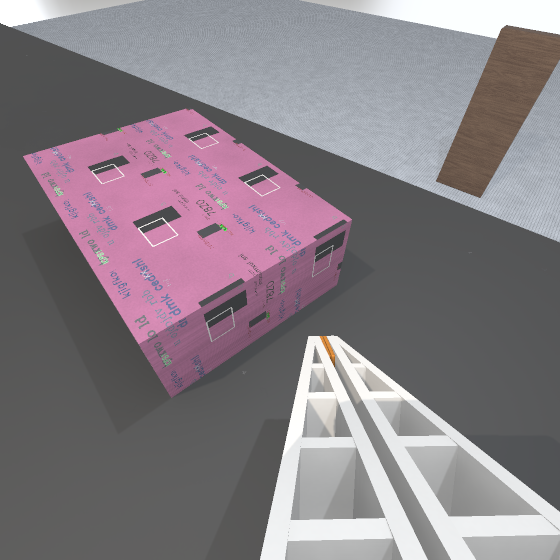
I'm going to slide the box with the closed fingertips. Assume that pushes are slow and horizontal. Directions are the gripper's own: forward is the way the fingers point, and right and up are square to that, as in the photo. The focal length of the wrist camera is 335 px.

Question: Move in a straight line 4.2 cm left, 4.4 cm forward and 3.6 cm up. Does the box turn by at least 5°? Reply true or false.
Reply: false

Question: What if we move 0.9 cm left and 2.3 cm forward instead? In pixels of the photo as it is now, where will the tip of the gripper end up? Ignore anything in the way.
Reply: (292, 334)

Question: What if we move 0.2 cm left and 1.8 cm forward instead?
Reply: (310, 338)

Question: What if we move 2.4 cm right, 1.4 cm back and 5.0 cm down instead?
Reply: (391, 507)
